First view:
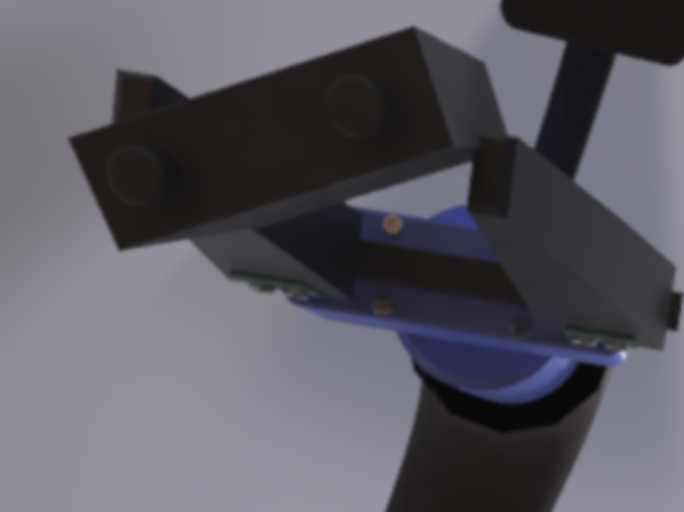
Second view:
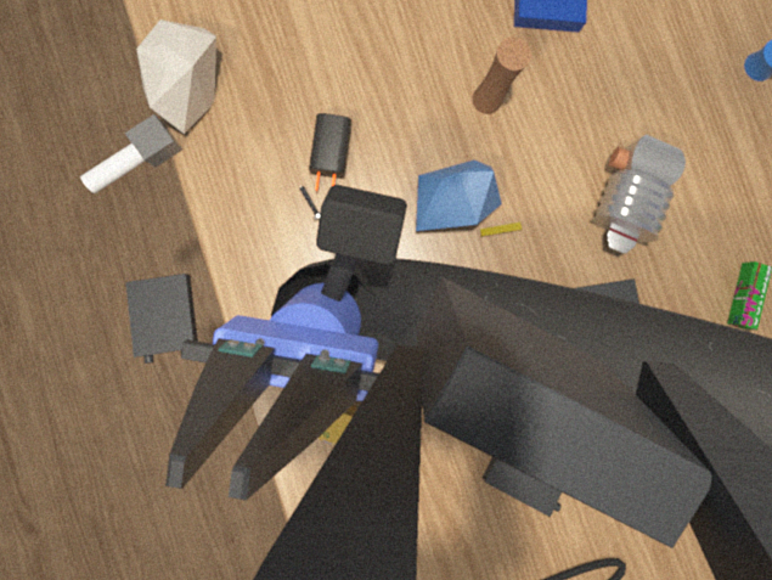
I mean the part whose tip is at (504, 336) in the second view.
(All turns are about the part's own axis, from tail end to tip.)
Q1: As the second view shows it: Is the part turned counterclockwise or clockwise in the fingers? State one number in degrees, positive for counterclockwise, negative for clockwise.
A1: -25

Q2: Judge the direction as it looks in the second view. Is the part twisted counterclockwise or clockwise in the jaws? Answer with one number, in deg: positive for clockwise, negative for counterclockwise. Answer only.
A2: 25

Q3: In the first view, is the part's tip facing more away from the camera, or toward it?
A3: Toward

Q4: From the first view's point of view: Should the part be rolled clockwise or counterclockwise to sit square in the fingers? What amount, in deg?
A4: 25° clockwise

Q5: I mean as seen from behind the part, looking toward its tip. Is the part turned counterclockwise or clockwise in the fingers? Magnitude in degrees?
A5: 25° clockwise
